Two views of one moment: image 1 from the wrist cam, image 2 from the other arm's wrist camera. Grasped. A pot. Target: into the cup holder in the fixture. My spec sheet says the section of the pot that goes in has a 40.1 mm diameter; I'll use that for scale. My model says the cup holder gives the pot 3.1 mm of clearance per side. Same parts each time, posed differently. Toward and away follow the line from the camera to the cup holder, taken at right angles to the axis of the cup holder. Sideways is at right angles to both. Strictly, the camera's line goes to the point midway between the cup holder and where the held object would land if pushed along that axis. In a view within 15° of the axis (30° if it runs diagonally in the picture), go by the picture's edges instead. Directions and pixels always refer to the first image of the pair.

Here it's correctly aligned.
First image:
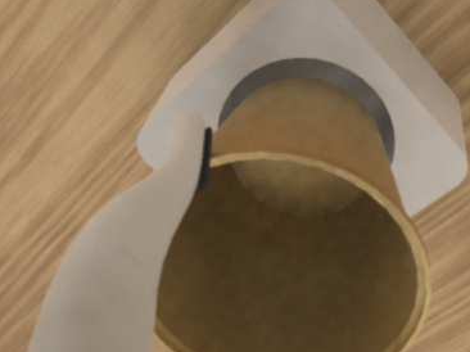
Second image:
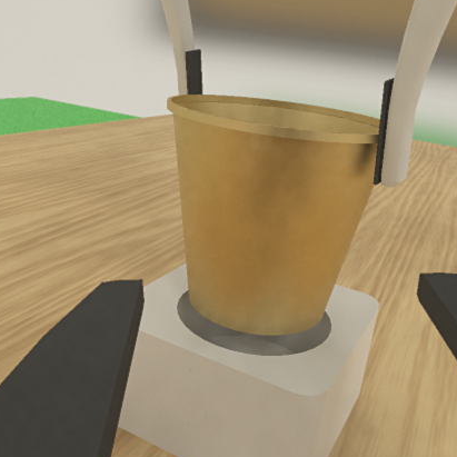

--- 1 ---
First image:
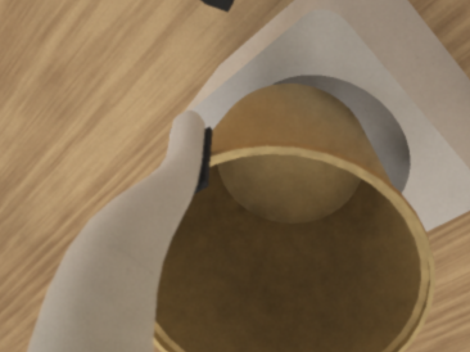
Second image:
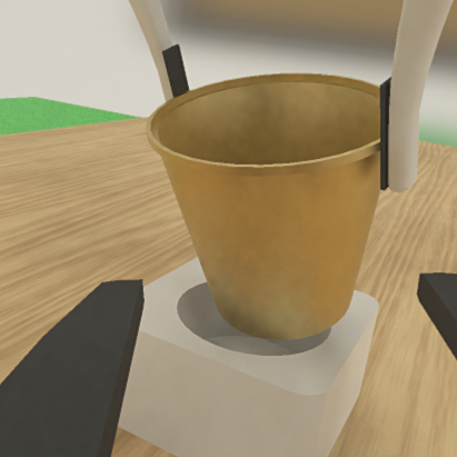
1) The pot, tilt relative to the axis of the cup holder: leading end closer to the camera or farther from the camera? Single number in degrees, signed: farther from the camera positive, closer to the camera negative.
14
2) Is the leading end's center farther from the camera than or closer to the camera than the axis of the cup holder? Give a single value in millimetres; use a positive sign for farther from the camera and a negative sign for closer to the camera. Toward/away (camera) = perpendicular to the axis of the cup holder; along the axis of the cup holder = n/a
0
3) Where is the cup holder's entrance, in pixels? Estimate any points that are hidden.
[324, 154]
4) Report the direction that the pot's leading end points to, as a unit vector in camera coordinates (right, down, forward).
[0.03, -0.60, 0.80]

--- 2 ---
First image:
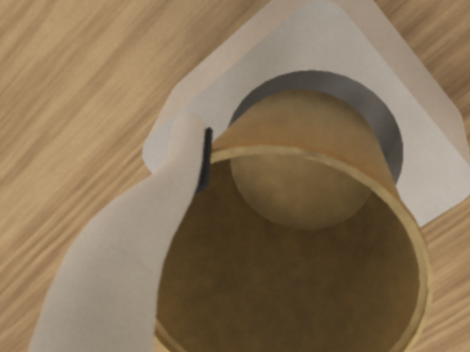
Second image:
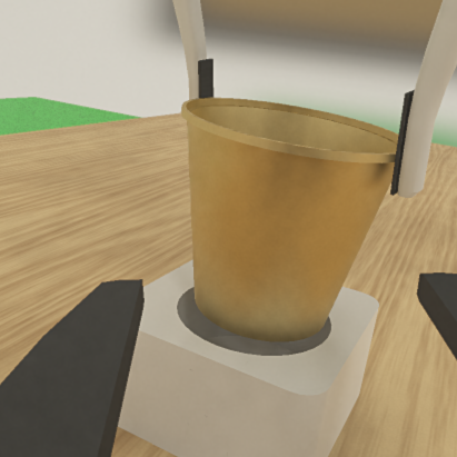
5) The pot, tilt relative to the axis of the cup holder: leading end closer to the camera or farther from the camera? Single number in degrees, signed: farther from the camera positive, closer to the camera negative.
3
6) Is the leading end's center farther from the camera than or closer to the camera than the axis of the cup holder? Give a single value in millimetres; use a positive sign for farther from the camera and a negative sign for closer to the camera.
2
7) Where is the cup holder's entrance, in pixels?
[313, 156]
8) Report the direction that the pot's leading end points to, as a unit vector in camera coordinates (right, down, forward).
[0.10, -0.57, 0.81]
